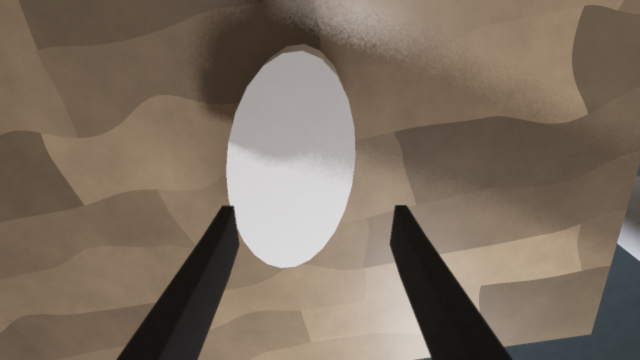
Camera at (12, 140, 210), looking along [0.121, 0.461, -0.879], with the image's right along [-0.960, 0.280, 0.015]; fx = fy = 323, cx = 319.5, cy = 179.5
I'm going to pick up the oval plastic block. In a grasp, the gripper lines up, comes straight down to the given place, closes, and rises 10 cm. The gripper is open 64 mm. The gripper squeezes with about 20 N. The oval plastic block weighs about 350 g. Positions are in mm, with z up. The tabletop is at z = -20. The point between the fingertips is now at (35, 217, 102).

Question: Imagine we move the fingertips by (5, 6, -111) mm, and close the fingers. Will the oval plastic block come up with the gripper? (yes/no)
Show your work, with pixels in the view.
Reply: Open fingertips: (267, 142) and (355, 142)
Their height above the table: 11 mm
Way in: a finger hits the oval plastic block at (256, 170).
Answer: no

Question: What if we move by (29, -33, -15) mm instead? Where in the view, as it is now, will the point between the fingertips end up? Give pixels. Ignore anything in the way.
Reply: (226, 158)

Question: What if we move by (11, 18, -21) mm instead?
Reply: (304, 233)
